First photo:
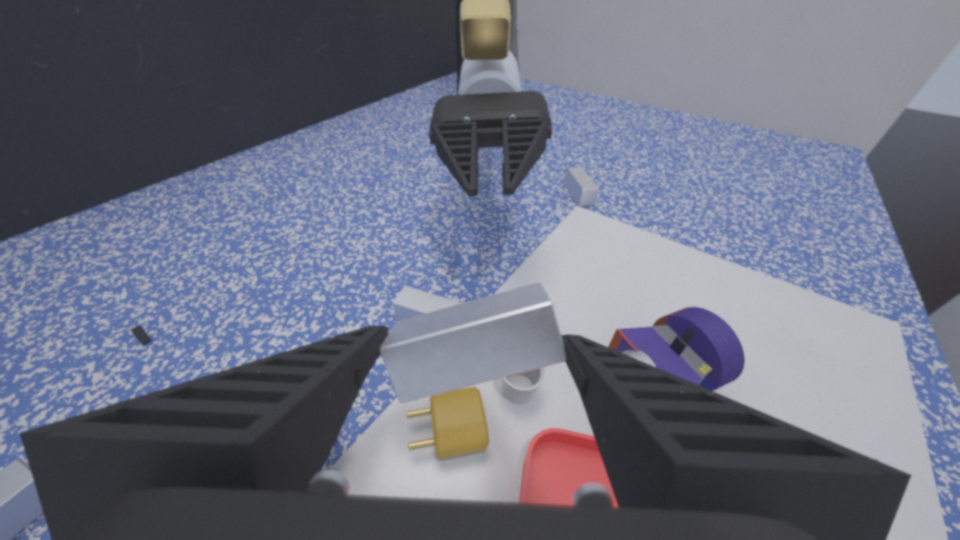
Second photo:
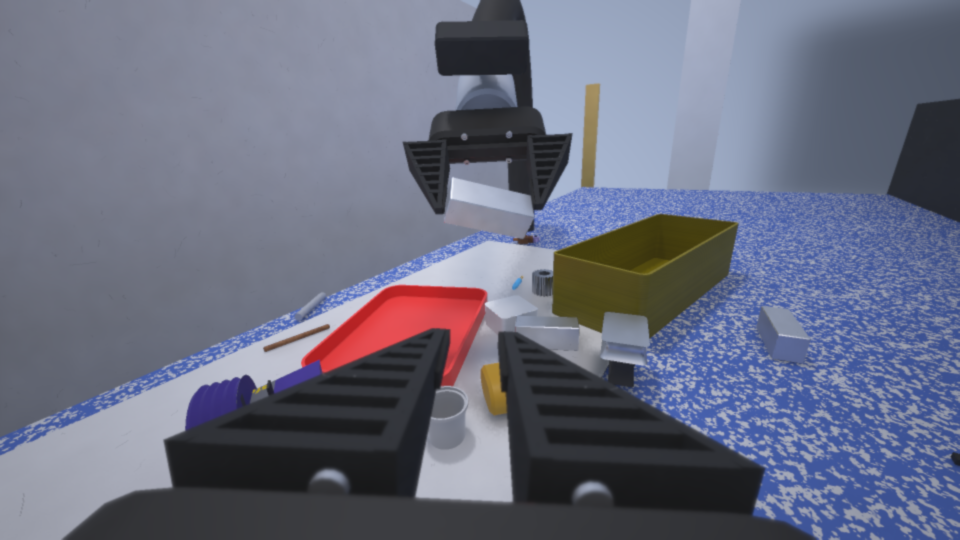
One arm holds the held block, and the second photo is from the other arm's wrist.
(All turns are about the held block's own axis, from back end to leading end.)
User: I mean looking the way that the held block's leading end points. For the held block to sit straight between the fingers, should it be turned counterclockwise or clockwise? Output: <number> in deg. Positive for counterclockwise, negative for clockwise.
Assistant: -19
